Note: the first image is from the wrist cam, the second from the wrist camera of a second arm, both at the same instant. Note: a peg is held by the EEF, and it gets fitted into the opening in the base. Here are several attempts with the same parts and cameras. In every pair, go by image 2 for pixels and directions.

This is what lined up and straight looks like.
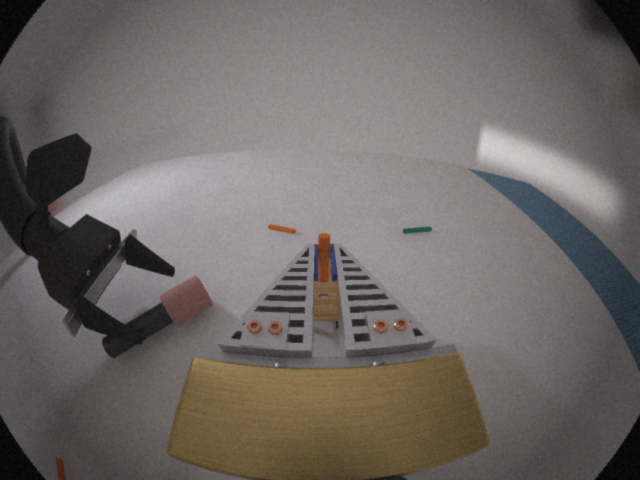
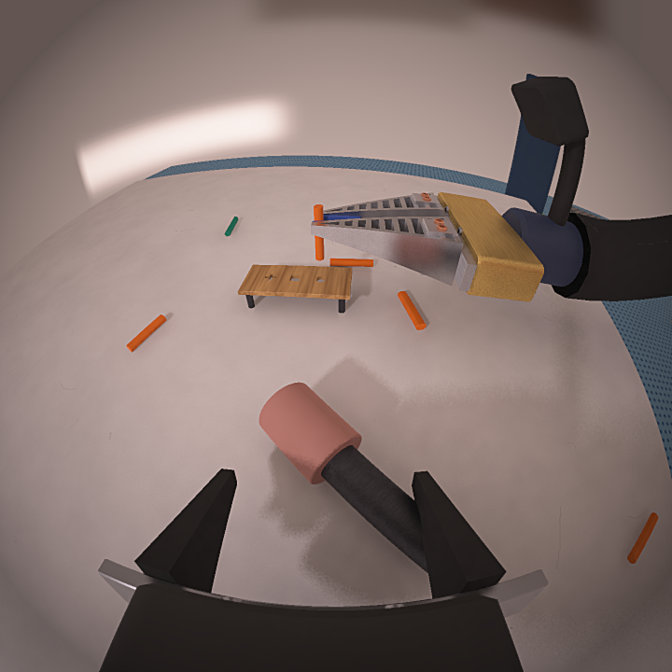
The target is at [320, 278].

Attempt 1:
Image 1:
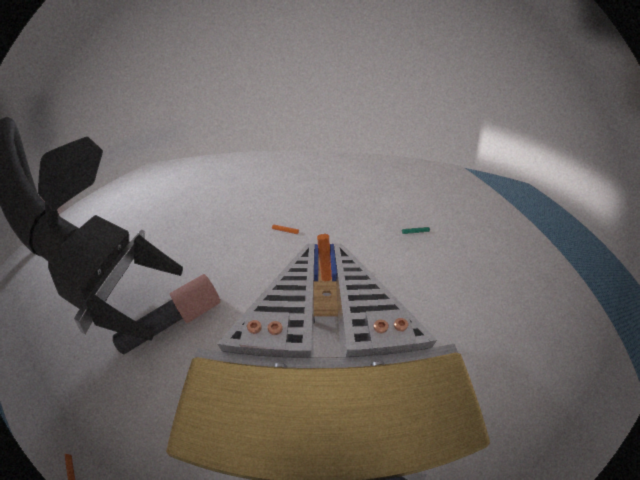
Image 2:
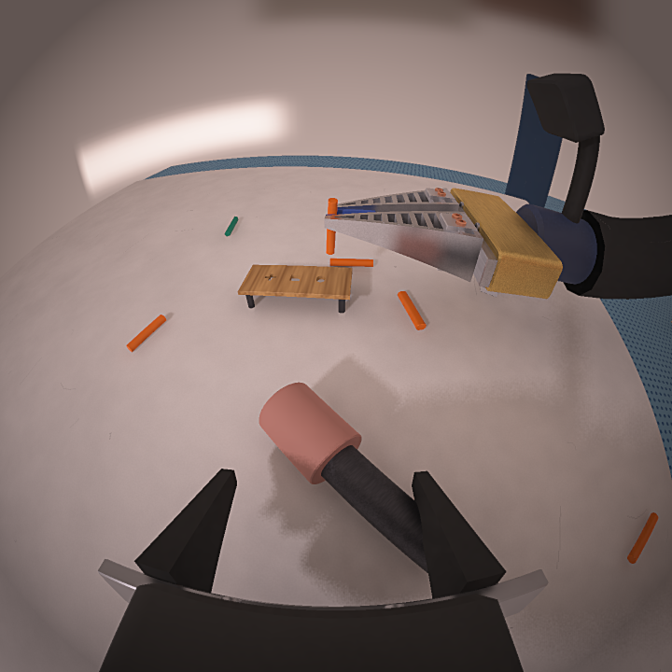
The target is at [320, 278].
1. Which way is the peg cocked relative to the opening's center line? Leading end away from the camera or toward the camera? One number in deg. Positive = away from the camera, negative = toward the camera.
5

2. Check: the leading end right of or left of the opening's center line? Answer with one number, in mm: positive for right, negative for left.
6.8

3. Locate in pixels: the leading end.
[330, 251]

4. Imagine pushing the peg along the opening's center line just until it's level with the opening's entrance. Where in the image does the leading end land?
[330, 280]

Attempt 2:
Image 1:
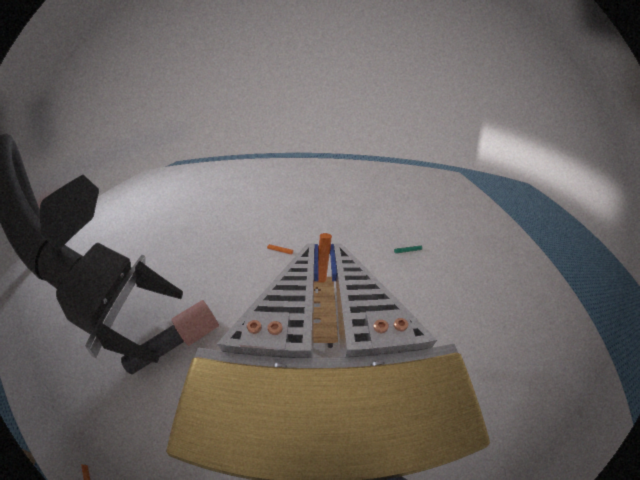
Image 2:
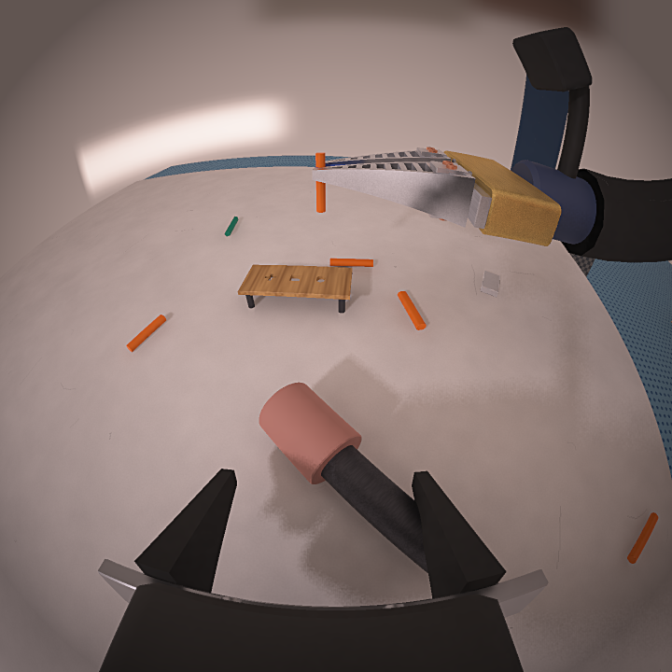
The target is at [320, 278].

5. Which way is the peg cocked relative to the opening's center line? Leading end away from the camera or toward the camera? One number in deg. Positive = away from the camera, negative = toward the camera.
-5

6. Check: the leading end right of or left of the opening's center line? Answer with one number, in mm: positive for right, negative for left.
1.6

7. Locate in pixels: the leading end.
[321, 211]

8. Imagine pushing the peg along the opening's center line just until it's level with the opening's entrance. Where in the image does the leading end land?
[323, 276]

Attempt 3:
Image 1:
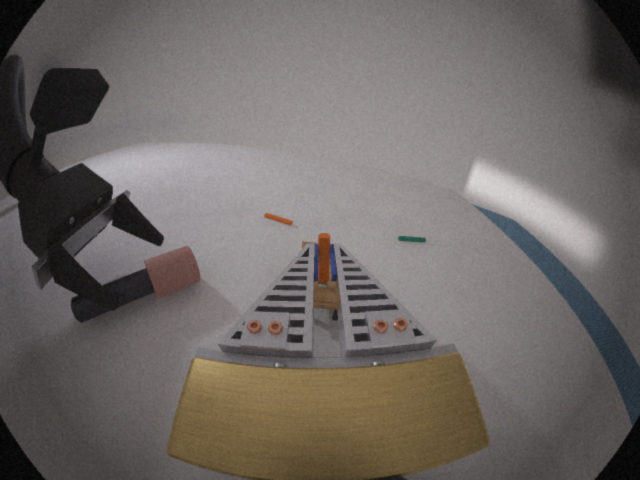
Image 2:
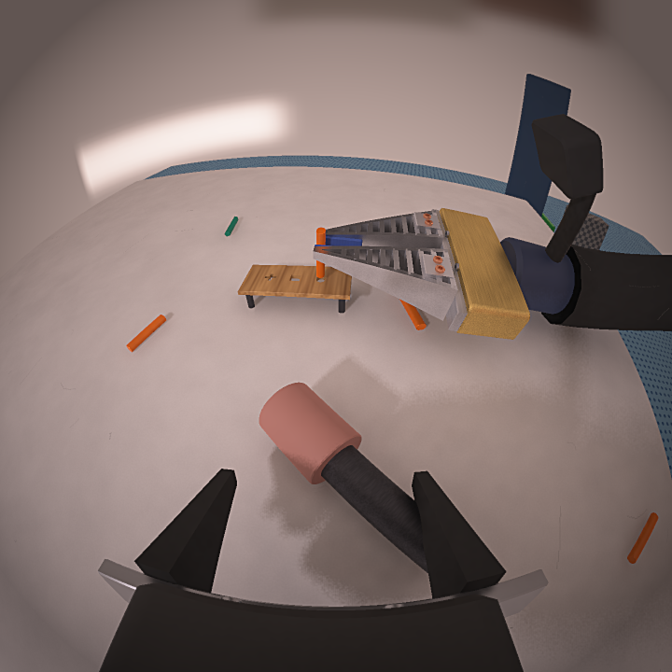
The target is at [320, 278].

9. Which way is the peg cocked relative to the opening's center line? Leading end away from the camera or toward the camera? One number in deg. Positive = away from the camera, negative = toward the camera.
10

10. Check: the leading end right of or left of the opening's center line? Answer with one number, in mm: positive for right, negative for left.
0.0

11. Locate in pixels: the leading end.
[320, 274]

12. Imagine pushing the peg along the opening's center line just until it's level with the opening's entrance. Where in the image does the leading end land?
[320, 279]
